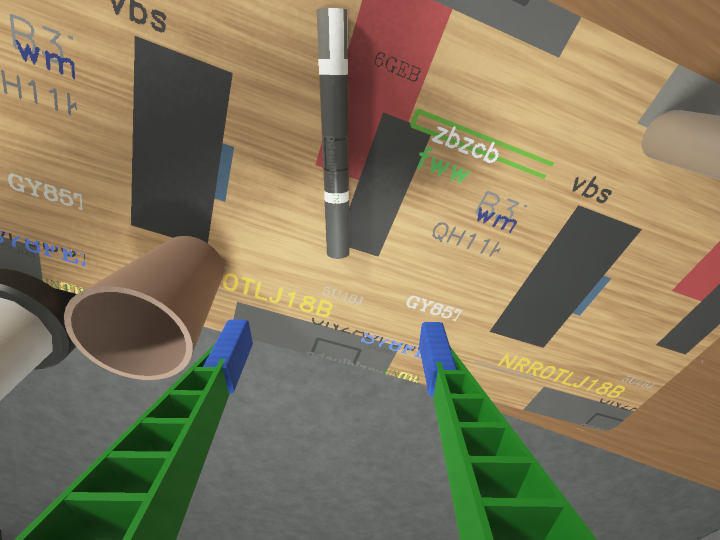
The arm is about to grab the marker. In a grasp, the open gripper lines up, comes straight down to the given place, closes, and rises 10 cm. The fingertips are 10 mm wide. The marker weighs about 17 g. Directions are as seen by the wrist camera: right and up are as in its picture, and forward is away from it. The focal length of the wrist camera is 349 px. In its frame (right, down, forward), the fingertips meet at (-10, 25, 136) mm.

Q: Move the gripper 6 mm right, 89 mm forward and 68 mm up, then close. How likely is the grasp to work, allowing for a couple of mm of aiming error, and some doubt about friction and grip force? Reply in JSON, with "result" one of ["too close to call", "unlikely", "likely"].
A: {"result": "too close to call"}

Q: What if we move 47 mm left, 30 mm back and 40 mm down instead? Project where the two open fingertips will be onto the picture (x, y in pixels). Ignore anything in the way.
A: (66, 482) and (283, 485)

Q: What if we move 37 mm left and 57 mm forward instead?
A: (216, 313) and (335, 315)
